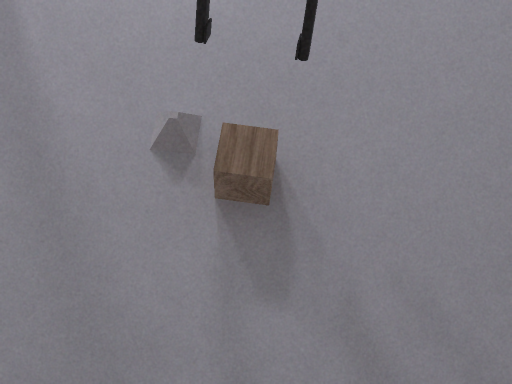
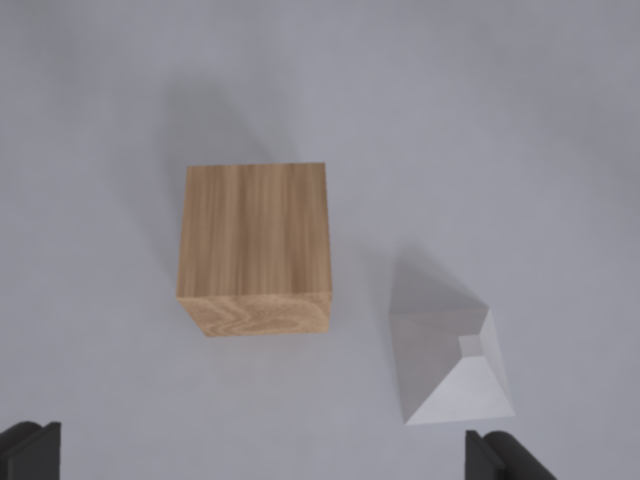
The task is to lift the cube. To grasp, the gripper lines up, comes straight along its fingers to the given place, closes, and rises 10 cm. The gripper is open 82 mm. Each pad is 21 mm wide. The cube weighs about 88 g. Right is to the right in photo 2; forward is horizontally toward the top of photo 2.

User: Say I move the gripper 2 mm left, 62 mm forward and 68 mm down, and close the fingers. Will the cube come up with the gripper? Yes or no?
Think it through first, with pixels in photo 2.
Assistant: Open fingertips: [174, 294] and [387, 299]
Their height above the table: 31 mm
Way in: clear.
The fingers overlap it by 24 mm from their tips.
Width at the pads: 54 mm
Once gripped, the pads press on it head-on.
Weight: about 88 g
Center of mass: [262, 254]
The pads can hold that.
Answer: Yes

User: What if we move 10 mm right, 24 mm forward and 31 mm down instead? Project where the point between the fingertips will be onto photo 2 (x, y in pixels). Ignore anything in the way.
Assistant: [312, 381]

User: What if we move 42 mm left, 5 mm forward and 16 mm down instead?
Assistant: [92, 454]

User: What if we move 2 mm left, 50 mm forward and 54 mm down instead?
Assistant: [277, 314]

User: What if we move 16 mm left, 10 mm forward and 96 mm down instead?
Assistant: [246, 446]
